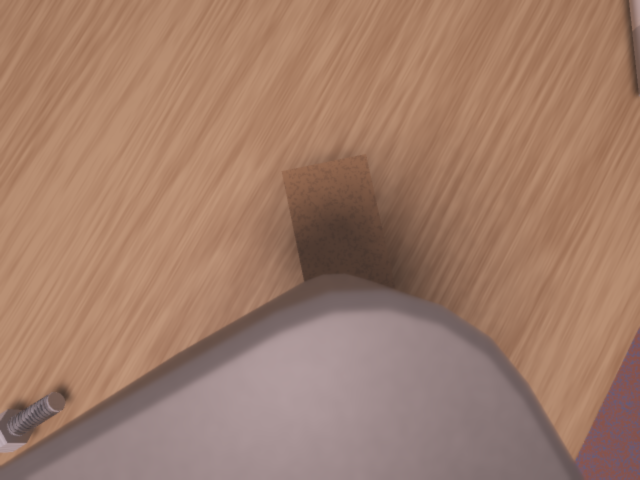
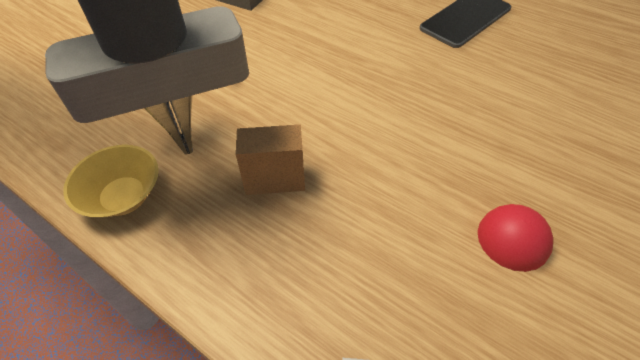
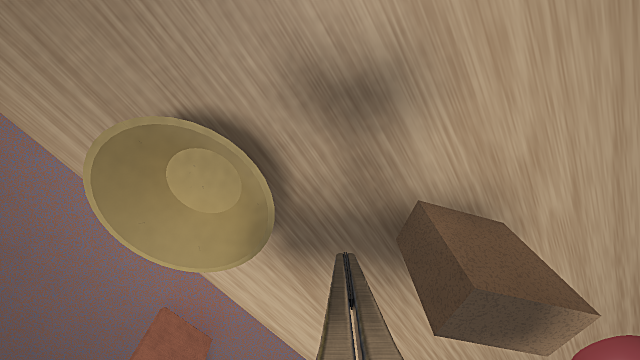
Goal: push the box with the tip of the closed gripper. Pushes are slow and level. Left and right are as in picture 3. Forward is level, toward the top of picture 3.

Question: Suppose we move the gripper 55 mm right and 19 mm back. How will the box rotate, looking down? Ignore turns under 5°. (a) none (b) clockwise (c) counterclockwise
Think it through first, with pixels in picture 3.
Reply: The push goes from [345, 257] to [449, 284].
In picture 3, it goes mostly right.
The center of mass is at [474, 268]. Projected to the push's height, it's at [494, 296].
The push's line passes through the center of mass.
Pushing right, through the center of mass, slides it with almost no turn.
Answer: a
